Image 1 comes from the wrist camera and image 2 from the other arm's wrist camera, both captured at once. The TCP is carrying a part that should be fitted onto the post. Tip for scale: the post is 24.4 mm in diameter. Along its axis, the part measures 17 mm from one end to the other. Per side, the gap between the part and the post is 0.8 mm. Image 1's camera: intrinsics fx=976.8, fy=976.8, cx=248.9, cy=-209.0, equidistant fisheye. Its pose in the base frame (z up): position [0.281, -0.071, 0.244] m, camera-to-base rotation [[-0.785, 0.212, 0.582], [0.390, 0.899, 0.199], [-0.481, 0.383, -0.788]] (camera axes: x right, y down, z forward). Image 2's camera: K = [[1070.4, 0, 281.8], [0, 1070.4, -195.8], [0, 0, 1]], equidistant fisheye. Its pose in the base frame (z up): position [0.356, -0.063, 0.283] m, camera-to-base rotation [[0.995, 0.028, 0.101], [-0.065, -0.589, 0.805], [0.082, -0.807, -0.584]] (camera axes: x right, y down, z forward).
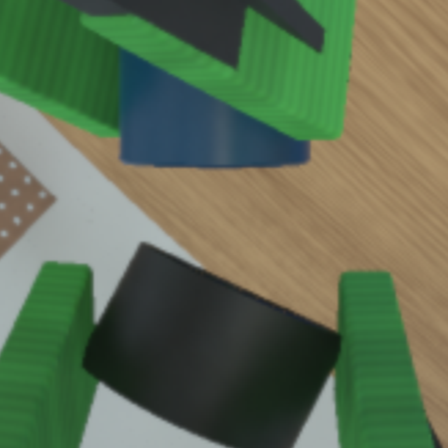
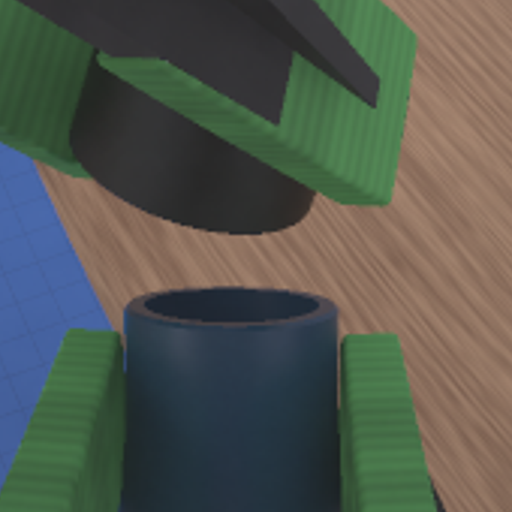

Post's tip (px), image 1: [214, 164]
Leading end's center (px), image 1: [244, 290]
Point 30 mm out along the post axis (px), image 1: [215, 387]
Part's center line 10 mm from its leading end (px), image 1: [209, 359]
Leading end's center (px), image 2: [190, 166]
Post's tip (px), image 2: [231, 304]
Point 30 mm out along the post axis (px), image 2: [232, 47]
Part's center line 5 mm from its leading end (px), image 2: [203, 129]
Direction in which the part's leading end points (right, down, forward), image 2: [-0.30, 0.95, 0.10]
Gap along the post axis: 16.2 mm
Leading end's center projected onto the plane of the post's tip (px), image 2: [190, 304]
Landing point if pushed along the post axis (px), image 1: [244, 165]

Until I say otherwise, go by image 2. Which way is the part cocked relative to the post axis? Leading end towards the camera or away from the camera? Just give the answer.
Away

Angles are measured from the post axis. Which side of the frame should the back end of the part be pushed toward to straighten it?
Left

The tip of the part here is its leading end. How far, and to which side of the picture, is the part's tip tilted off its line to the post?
16° to the left

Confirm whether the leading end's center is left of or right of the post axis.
Left
